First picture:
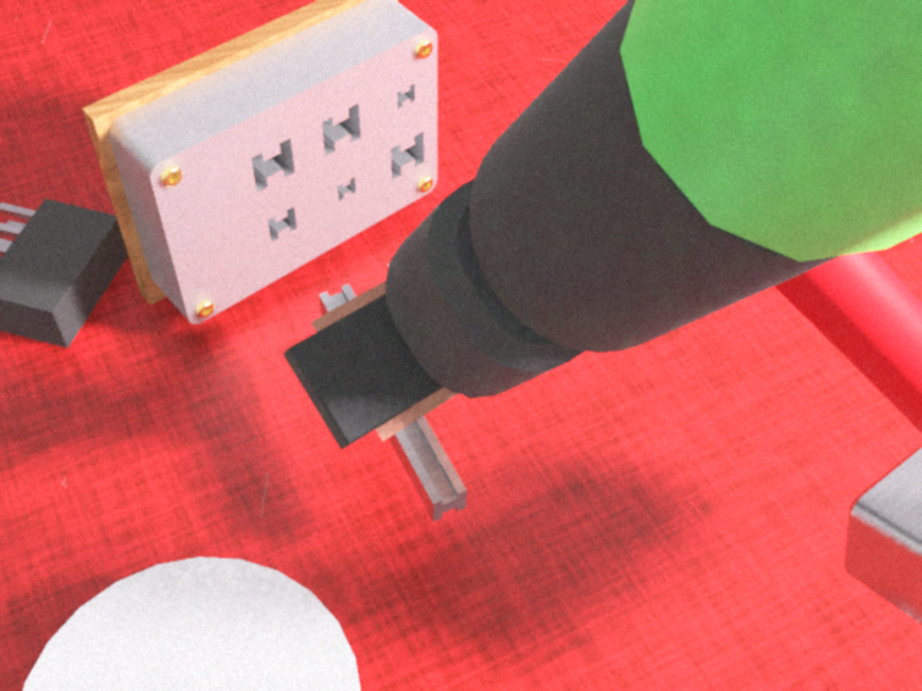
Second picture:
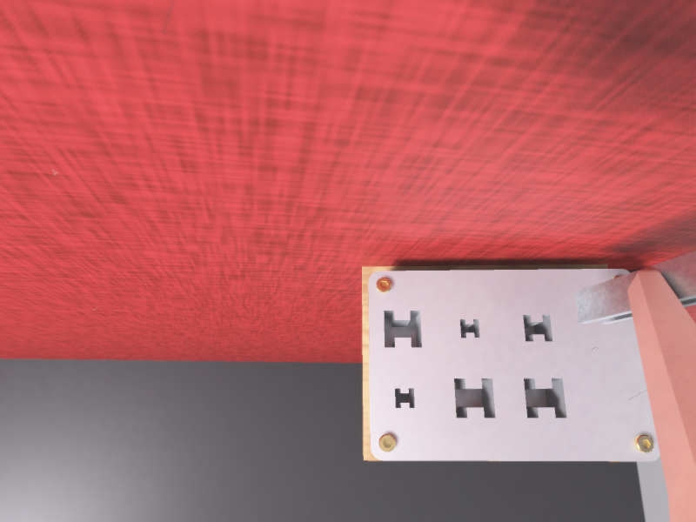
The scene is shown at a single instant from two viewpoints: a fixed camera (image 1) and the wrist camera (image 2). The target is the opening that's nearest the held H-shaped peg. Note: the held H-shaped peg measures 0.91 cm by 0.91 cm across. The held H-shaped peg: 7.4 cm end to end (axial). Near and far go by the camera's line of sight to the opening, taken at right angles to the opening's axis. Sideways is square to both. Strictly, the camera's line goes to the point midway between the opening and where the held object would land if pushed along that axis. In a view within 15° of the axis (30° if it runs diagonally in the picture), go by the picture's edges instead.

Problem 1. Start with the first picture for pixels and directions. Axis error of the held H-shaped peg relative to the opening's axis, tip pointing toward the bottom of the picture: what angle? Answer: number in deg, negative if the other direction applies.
-13
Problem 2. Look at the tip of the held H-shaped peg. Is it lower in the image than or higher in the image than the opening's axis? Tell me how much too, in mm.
lower, 4.7 mm
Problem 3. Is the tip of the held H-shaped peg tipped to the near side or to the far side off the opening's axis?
far side
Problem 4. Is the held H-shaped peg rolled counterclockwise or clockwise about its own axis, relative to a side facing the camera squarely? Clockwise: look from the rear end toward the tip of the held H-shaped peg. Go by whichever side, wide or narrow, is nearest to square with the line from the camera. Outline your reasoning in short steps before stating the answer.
Across its tip, its midline runs from (319, 304) to (349, 294)
Square to the camera, that would run from (320, 307) to (349, 291)
So it's rolled about 15° clockwise
=> clockwise
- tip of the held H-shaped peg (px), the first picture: (334, 299)
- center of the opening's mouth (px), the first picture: (282, 224)
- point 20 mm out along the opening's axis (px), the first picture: (322, 263)
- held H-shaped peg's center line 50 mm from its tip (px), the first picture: (409, 433)
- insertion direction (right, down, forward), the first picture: [-0.64, -0.61, 0.46]
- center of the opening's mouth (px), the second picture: (537, 328)
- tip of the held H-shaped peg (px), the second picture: (590, 307)
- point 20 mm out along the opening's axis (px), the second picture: (559, 319)
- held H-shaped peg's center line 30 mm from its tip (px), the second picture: (677, 284)
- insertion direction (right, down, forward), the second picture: [0.04, 0.27, 0.96]
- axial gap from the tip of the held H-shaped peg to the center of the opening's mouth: 32.2 mm
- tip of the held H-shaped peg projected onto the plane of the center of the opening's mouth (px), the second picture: (550, 324)
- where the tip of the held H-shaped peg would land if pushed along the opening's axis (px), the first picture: (270, 234)
